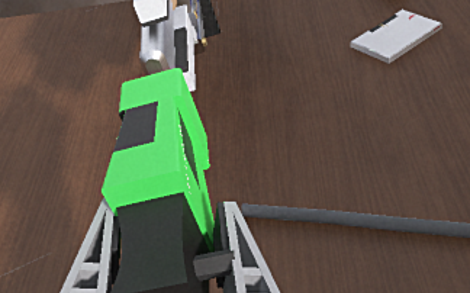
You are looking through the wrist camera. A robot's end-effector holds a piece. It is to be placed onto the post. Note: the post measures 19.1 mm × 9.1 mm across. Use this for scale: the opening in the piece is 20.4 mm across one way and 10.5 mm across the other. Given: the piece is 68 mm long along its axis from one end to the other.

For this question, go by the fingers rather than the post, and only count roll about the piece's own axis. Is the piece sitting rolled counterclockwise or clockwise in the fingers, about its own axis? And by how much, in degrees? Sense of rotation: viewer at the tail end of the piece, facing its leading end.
Counterclockwise, 20.9°

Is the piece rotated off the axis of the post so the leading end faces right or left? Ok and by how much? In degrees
0.0°

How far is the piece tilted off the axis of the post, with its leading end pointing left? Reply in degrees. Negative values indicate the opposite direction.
0.0
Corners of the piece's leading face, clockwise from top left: [120, 82], [180, 66], [207, 137], [152, 151]
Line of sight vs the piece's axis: 38.3°
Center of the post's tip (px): [158, 76]
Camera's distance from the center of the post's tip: 19.1 cm

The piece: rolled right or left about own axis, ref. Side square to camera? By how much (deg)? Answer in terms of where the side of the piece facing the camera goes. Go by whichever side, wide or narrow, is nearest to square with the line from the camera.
Left, 17.8°
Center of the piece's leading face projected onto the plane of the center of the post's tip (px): [164, 59]
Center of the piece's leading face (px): [165, 111]
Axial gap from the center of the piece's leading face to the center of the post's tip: 28 mm

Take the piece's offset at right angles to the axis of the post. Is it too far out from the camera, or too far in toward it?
Too far in toward the camera, 7 mm.

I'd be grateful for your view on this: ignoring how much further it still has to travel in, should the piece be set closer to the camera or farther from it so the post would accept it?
farther
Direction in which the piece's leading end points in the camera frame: [0.02, -0.59, 0.81]

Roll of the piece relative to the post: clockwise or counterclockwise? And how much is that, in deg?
Clockwise, 1.0°
